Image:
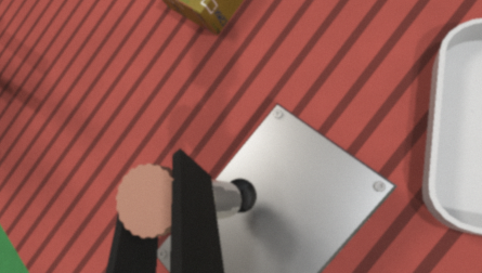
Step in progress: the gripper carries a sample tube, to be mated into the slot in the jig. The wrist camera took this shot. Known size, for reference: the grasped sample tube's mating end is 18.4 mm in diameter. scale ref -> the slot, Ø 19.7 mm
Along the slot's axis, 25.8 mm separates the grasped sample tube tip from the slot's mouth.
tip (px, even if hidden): (224, 199)
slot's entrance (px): (239, 195)
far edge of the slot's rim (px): (223, 191)
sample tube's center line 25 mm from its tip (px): (206, 199)
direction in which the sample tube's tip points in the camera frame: [0.43, 0.20, 0.88]
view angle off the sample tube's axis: 18°
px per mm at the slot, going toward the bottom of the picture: 1.8
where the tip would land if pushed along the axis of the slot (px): (239, 202)

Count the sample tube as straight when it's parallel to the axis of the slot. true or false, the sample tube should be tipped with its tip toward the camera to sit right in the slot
true

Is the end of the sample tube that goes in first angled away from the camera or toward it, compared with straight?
away

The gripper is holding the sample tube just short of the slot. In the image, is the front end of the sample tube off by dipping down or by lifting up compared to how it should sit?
up

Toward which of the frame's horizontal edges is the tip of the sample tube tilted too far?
Toward the top edge

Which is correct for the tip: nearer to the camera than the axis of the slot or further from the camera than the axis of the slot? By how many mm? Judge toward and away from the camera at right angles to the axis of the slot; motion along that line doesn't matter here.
1 mm nearer
